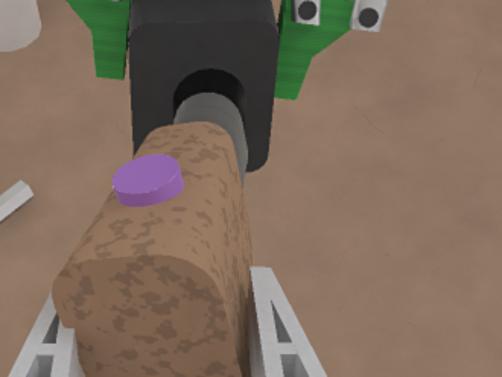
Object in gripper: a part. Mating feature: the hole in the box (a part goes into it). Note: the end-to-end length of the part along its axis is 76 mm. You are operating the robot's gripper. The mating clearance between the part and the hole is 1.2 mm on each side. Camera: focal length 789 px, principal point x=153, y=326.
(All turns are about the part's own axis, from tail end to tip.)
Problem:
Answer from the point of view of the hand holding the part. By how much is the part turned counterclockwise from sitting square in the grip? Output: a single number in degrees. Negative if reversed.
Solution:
13
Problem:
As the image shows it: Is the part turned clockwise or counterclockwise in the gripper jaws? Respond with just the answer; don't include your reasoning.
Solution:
counterclockwise
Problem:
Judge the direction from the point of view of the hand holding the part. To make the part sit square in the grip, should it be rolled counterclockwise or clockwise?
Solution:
clockwise
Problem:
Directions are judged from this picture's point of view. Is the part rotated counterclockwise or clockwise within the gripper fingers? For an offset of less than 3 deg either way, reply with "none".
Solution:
counterclockwise
